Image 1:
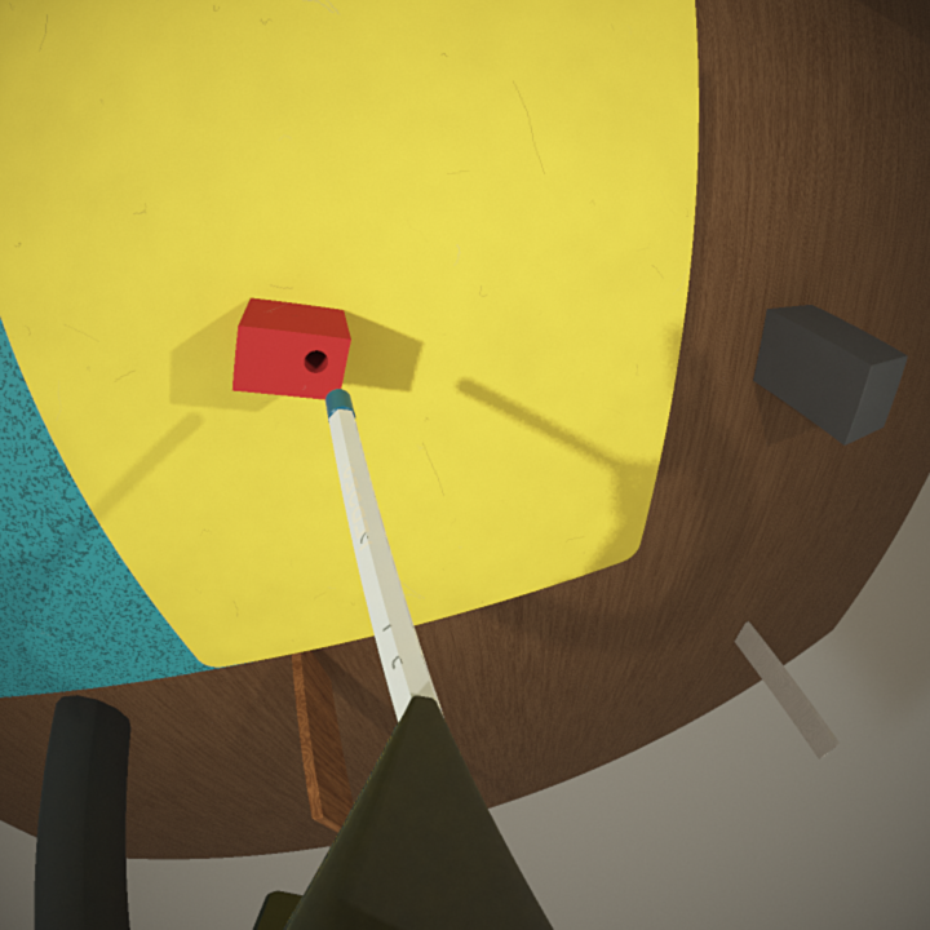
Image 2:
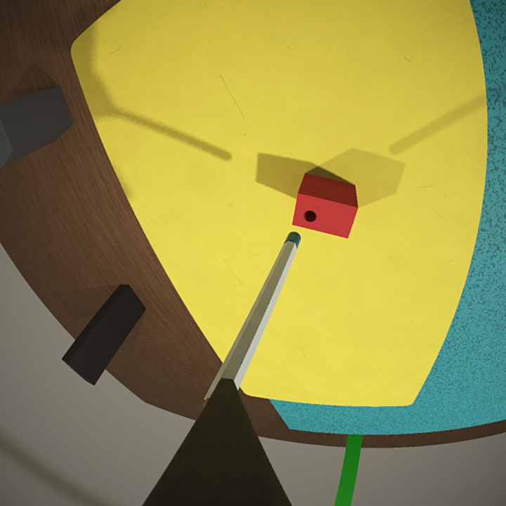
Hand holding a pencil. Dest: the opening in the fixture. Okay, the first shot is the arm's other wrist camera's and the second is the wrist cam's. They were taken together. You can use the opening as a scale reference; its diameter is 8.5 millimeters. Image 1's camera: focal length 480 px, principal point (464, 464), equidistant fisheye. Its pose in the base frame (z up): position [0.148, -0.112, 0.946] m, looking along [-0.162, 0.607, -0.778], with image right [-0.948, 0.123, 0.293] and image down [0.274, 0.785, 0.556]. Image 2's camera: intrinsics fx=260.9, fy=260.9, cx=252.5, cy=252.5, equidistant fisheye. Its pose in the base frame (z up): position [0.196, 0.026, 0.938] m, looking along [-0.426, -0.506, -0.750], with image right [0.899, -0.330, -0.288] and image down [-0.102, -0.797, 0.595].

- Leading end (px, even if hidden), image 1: (337, 398)
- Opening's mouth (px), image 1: (316, 361)
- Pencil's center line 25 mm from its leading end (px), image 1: (348, 449)
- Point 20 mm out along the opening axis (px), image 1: (317, 385)
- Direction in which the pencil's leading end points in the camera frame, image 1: [-0.32, -0.63, 0.71]
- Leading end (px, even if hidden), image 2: (294, 236)
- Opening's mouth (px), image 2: (310, 216)
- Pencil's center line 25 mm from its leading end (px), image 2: (284, 260)
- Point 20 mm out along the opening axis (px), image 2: (306, 232)
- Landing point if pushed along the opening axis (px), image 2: (301, 214)
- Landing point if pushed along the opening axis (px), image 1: (332, 364)
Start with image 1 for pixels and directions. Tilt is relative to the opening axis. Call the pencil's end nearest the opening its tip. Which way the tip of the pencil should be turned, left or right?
It should be turned to the right.
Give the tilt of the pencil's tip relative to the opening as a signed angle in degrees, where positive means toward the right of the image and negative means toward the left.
-2°
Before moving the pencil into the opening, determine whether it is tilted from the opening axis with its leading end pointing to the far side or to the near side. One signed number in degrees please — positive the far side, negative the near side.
-6
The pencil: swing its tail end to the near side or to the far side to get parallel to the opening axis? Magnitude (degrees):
6 deg to the near side
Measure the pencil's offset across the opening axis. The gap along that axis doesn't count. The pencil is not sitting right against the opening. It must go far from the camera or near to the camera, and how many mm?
Near to the camera, by 1.7 mm.
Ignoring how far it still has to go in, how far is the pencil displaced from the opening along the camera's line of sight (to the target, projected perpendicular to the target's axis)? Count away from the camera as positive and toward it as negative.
+1.7 mm
